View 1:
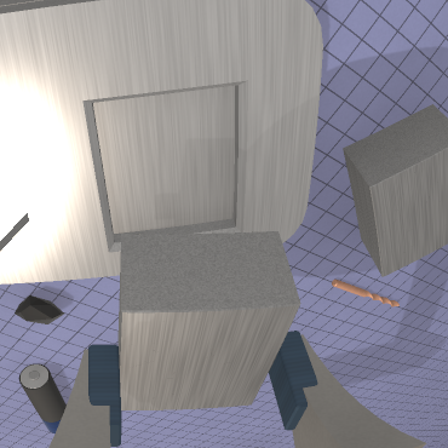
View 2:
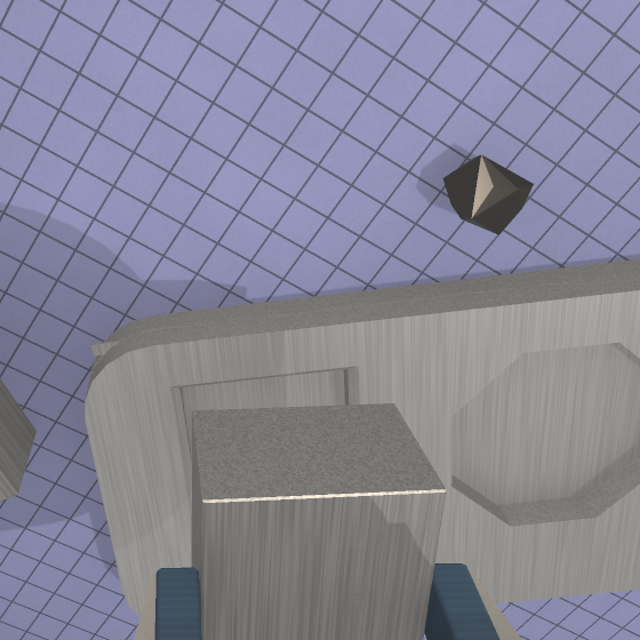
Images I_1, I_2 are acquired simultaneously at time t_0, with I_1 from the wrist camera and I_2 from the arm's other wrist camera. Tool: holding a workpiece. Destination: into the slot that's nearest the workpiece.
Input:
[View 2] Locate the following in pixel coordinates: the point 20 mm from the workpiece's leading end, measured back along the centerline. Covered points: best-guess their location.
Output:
(313, 610)
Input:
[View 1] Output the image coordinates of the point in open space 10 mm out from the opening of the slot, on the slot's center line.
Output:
(177, 199)
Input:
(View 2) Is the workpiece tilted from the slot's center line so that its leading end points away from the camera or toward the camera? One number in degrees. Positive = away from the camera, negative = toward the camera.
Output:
+2
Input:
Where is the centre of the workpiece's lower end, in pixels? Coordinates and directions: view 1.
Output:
(190, 296)
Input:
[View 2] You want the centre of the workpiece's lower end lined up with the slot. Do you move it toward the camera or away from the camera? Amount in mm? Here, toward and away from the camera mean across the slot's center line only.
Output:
Away, 17.2 mm
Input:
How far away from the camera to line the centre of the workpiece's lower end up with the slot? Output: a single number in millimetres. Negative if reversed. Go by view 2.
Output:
+17.2
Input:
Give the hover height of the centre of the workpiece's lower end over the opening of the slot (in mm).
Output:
29.4 mm
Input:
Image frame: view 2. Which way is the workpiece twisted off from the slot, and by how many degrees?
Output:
Clockwise, 7°
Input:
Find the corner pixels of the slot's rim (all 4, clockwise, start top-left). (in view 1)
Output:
(91, 106), (240, 88), (237, 231), (114, 247)
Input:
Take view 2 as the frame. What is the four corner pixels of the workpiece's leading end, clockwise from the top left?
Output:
(191, 409), (393, 402), (370, 605), (191, 615)
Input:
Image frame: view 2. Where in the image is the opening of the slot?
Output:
(272, 470)
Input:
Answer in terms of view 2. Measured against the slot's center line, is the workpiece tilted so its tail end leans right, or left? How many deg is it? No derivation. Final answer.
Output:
Right, 3°
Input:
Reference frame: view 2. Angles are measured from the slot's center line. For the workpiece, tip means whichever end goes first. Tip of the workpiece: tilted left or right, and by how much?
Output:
Left by 3°
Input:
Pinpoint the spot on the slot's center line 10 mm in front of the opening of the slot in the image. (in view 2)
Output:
(279, 503)
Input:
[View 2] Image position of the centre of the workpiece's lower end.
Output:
(287, 514)
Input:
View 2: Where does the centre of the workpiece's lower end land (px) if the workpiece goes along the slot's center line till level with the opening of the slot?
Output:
(266, 412)
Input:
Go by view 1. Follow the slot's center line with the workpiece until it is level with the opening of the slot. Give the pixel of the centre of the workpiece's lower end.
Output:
(175, 221)
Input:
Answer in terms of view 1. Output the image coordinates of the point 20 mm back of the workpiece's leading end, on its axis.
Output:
(197, 362)
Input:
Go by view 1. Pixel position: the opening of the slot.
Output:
(172, 176)
